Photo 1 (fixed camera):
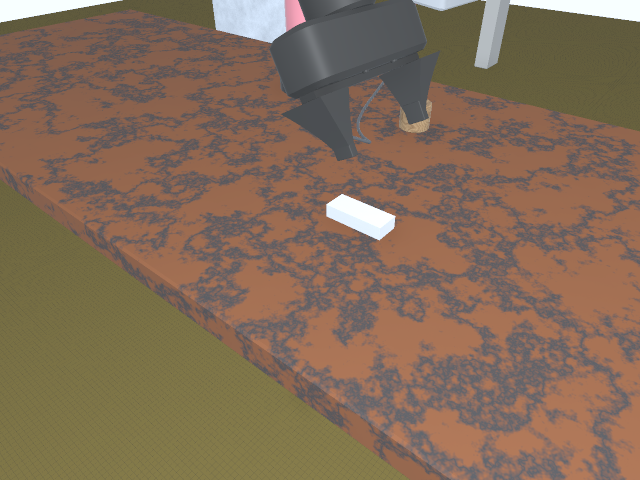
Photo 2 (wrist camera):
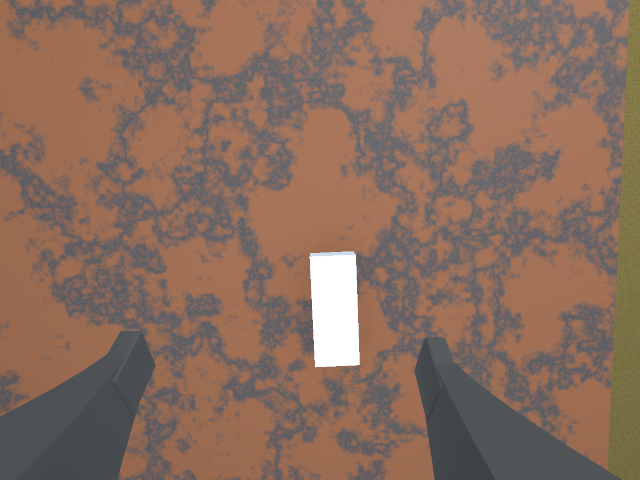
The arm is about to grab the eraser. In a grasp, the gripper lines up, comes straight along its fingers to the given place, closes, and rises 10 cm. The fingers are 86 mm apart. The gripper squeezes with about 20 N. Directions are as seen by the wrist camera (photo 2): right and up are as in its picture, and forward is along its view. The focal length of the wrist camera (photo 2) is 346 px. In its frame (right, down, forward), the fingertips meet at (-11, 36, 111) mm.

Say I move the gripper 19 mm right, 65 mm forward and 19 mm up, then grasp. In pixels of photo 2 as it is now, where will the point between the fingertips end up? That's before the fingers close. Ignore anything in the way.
(335, 273)

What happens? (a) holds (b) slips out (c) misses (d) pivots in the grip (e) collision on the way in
a

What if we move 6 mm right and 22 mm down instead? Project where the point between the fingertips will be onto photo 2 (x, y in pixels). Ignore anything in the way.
(304, 418)

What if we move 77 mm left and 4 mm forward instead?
(53, 347)

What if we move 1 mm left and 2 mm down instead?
(283, 357)

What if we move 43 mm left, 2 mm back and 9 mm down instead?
(147, 382)
